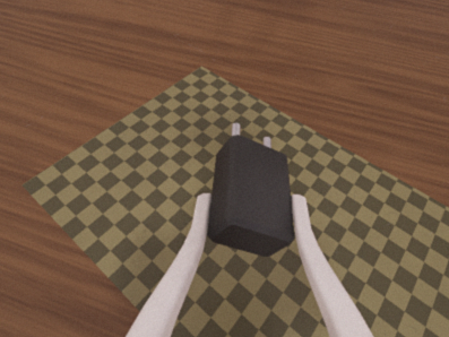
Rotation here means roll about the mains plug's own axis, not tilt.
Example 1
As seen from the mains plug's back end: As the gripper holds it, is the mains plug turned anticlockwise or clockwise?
Clockwise
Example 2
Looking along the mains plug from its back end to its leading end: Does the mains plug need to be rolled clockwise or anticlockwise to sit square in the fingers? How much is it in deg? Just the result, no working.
32 degrees anticlockwise
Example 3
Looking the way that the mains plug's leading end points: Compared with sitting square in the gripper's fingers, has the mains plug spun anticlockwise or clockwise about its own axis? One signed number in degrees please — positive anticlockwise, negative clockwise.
-32
